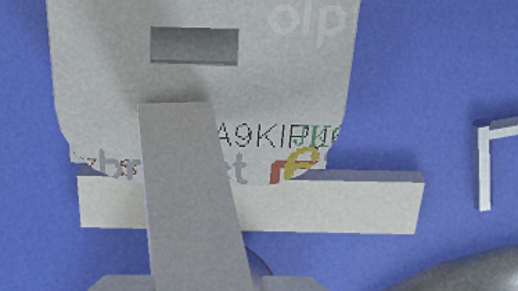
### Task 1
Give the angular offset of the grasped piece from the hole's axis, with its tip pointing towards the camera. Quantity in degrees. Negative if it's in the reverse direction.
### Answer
0

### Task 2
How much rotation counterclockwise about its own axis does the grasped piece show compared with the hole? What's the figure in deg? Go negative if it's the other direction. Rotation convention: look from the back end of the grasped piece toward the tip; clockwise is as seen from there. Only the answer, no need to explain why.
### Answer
0

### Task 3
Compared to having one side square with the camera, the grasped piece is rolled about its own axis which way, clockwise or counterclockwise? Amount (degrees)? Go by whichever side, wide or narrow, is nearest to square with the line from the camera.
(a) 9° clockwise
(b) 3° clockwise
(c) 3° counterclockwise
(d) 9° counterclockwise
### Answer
a

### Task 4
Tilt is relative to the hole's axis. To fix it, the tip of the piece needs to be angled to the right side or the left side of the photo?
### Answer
It needs to be angled to the right side.

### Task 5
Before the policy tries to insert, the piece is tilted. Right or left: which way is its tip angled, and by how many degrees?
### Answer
Left, 6 degrees

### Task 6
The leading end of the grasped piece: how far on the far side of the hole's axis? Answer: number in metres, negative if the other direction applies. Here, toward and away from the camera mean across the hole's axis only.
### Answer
0.0127

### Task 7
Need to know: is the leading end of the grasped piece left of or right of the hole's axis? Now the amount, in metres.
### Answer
Left, 0.0028 m

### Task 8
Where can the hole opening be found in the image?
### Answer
x=194, y=46

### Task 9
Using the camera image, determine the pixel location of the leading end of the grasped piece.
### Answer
x=174, y=114

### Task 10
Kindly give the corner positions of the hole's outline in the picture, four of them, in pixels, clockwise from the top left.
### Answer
x=150, y=27, x=239, y=29, x=237, y=65, x=150, y=63

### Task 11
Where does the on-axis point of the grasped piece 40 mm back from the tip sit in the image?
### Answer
x=194, y=241

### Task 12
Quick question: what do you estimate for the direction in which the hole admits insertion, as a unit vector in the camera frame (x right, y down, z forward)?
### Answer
[0.03, -0.63, 0.78]

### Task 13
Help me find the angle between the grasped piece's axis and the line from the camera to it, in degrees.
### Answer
28°

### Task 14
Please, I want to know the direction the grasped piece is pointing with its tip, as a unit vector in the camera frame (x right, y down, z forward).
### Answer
[-0.08, -0.64, 0.77]

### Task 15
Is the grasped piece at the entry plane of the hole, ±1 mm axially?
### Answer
Yes

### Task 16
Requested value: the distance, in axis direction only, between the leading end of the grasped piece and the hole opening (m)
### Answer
0.0009 m

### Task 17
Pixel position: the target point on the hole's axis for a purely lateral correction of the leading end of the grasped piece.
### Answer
x=194, y=48

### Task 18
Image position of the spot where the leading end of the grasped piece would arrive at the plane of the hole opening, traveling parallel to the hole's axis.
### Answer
x=174, y=112
